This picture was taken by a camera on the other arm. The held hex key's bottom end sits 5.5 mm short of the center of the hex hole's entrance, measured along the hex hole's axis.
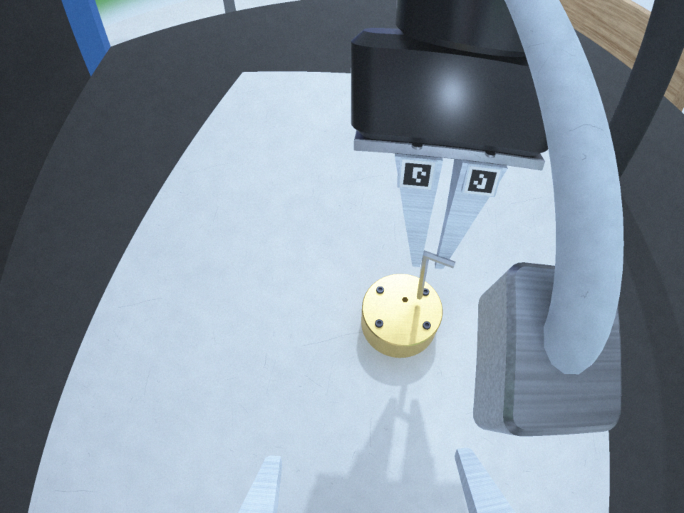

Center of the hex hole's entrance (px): [405, 299]
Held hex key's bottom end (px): [419, 297]
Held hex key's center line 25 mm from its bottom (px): [422, 278]
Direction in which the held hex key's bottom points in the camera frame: [0.09, 0.58, 0.81]
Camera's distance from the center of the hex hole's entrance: 26.8 cm
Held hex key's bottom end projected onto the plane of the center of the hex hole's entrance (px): [418, 301]
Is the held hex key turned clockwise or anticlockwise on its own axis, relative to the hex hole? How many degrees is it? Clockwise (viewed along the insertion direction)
Unclear from this view: probably between 38° clockwise and 7° anticlockwise. I'd look again from closer, or from another side.
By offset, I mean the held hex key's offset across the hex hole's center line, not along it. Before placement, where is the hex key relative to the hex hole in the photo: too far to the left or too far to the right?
It's too far to the right.
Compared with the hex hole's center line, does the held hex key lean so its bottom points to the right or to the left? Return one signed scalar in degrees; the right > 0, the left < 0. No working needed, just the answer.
+4
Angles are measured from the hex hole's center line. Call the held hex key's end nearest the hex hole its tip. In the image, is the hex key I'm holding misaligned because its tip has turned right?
Yes
